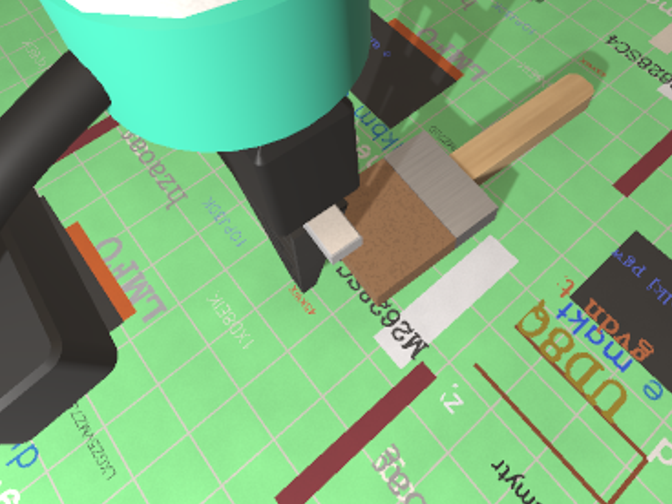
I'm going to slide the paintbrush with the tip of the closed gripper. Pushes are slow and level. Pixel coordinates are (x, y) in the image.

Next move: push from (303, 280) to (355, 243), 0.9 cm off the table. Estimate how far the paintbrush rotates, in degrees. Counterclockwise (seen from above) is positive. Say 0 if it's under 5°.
0
